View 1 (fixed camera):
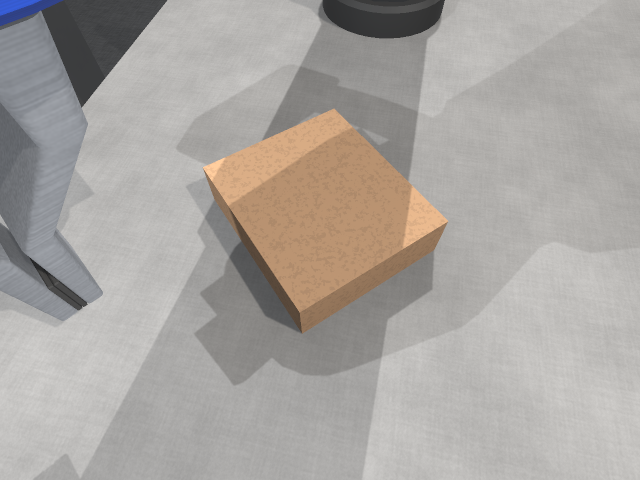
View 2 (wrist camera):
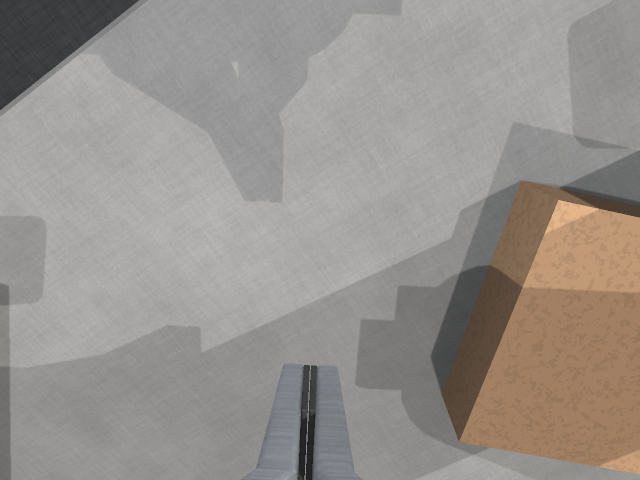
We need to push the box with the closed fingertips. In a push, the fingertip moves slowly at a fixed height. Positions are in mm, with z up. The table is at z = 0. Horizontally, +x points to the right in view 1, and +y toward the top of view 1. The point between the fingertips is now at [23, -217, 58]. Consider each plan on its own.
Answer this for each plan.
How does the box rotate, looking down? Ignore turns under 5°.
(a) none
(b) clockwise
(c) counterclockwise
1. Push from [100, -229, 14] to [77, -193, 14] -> b
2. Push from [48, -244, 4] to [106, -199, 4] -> c
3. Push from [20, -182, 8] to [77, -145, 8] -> b
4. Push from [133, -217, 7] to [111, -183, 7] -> a
